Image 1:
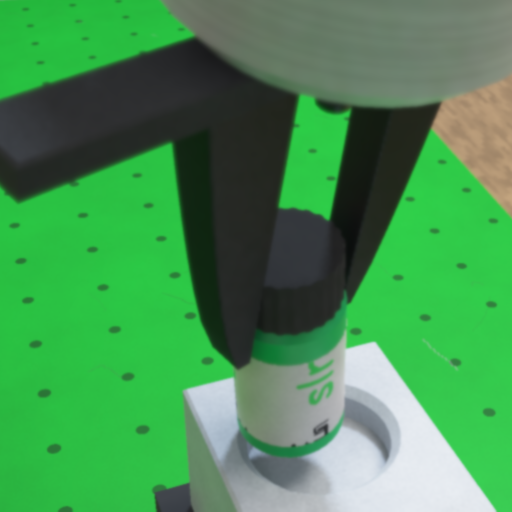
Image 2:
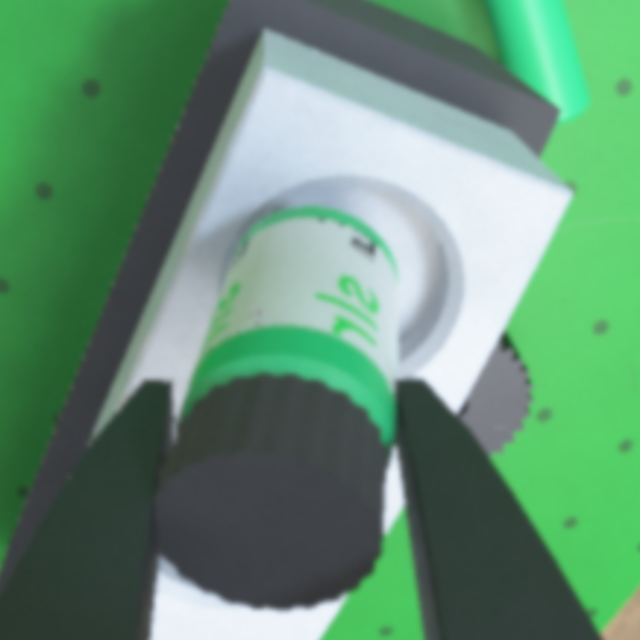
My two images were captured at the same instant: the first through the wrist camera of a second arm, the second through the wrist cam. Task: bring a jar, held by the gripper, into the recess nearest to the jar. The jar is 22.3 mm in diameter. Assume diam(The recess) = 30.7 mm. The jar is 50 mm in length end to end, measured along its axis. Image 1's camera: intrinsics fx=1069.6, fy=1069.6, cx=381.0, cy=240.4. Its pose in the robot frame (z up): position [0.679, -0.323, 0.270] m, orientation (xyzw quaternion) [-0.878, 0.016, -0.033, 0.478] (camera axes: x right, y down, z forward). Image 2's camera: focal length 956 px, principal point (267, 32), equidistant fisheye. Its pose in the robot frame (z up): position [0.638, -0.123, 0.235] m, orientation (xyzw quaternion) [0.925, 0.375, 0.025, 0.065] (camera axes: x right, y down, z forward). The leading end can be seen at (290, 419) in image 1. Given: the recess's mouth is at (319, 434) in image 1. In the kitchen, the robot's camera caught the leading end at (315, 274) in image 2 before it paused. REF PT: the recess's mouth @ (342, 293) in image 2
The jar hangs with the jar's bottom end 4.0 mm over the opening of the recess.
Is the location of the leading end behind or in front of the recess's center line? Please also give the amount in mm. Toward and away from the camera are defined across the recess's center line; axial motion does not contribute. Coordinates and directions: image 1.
0.5 mm behind
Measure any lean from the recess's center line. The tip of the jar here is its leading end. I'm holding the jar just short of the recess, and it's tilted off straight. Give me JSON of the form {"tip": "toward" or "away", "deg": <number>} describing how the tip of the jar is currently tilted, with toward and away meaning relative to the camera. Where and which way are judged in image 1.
{"tip": "away", "deg": 10}
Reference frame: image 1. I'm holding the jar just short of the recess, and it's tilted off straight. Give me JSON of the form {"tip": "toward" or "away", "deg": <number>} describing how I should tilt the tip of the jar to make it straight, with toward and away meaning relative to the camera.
{"tip": "toward", "deg": 10}
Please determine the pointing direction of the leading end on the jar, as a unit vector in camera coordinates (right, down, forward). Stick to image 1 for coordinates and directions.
[-0.04, 0.73, 0.68]
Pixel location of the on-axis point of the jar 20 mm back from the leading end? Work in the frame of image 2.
(300, 357)
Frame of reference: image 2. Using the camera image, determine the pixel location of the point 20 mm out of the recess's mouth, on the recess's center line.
(354, 358)
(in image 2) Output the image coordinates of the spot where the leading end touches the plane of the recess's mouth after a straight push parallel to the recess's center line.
(314, 263)
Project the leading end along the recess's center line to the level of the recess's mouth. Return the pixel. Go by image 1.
(290, 433)
